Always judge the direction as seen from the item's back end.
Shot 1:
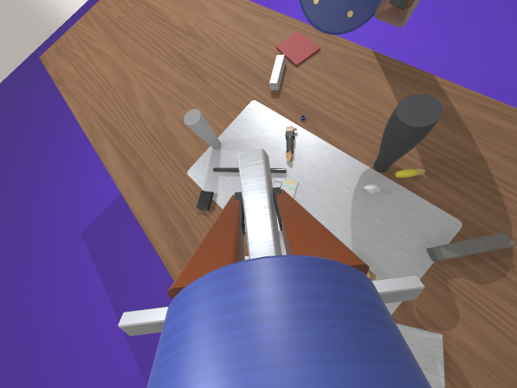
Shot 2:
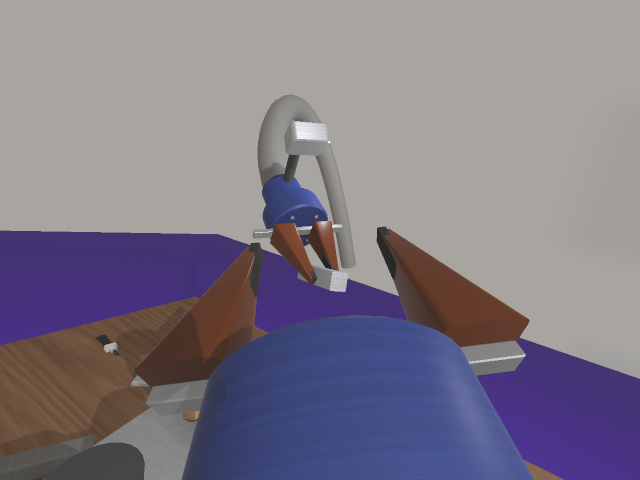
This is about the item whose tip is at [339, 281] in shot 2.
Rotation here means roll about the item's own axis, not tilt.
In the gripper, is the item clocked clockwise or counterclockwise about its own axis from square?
counterclockwise
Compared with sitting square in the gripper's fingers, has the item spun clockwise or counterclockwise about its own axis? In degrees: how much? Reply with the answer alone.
counterclockwise, 14°
